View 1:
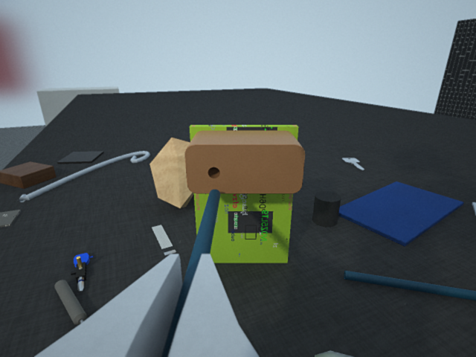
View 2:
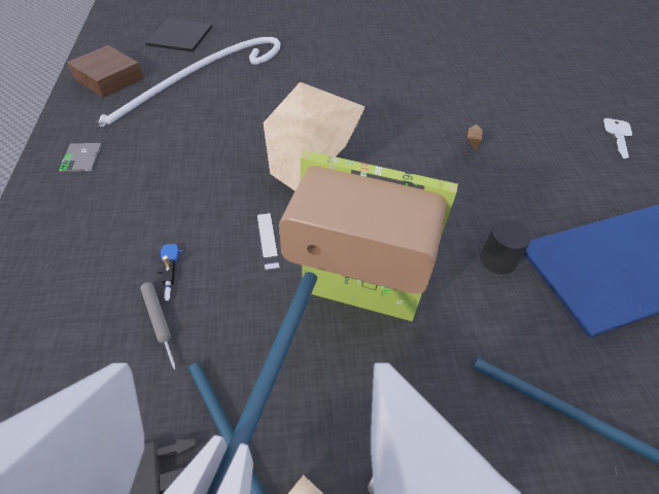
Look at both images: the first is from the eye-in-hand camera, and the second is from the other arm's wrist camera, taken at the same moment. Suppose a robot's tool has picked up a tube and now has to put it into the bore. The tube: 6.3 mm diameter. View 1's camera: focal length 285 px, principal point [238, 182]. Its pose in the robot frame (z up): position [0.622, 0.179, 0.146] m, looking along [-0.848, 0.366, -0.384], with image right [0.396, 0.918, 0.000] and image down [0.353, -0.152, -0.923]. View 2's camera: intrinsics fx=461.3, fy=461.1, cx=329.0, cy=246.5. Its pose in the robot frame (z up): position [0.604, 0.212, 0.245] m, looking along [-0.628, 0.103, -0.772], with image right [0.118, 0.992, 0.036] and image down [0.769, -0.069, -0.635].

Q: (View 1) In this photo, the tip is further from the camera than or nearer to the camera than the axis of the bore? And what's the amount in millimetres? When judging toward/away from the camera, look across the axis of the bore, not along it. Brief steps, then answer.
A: View 1: tip at [214, 194], bore at [214, 172]
View 2: tip at [310, 276], bore at [314, 250]
Let g be the gap along the axis, d the offset away from view 1's camera, and s the offset to the right in view 1
s ≈ 2.9 mm
In view 1 it looks 11.6 mm out along the axis: 0.36 g + 0.93 d - 0.02 s = 11.6
In view 2 it looks 11.3 mm out along the axis: 0.8 g + 0.6 d - 0.01 s = 11.3
Solving: g = 6.7 mm, d = 9.9 mm
=> further, 9.9 mm
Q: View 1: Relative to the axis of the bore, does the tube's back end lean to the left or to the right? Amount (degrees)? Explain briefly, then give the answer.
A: Tip at [214, 194]
50 mm back along its center line: [204, 238]
If it were straight, that would be at [205, 248]
The difference has a component of 2.5 px to the left
At about 2.58 px/mm, that's 2.5 / 2.58 = 1.0 mm
Its back end leans asin(1.0 / 50) = 1° that way, so its tip points to the right
=> left, 1°
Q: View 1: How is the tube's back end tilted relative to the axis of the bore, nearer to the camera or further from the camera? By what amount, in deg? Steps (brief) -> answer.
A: Tip at [214, 194]
50 mm back along its center line: [204, 238]
If it were straight, that would be at [205, 248]
The difference has a component of 9.5 px nearer to the camera
At about 2.16 px/mm, that's 9.5 / 2.16 = 4.4 mm
Its back end leans asin(4.4 / 50) = 5° that way, so its tip points further from the camera
=> nearer, 5°
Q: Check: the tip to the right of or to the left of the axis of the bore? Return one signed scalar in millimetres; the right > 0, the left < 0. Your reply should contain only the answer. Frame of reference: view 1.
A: 2.9
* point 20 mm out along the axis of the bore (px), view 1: [210, 187]
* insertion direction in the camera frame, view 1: [0.00, -0.38, 0.92]
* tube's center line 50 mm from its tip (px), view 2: [268, 374]
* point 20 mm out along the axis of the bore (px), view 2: [299, 286]
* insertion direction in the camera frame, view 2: [0.28, -0.73, 0.62]
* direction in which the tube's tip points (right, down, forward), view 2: [0.28, -0.67, 0.68]
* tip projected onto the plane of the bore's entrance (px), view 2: [315, 265]
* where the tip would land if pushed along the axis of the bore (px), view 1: [215, 189]
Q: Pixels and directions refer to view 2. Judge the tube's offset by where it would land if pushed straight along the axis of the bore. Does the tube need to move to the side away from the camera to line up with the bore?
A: No
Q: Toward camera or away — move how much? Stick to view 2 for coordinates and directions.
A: 9.8 mm toward the camera.
